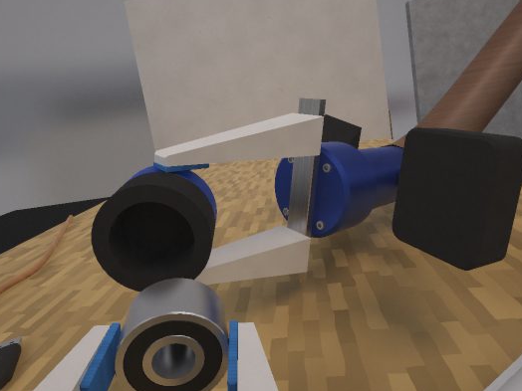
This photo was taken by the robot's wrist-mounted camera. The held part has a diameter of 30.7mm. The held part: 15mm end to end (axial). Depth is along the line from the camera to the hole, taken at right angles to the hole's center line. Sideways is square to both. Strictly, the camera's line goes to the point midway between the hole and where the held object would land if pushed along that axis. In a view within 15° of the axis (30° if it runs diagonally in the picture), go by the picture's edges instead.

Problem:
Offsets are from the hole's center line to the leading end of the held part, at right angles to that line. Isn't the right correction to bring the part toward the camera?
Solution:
Yes

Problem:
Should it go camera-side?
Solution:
Yes.

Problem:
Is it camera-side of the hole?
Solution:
No.

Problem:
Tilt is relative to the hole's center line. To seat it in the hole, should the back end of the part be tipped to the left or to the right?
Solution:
left

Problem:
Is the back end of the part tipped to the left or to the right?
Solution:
right

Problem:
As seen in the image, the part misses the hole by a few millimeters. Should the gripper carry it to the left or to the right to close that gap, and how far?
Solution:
To the left, 17 mm

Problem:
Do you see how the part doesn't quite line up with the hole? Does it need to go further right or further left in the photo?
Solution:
It needs to go further left.
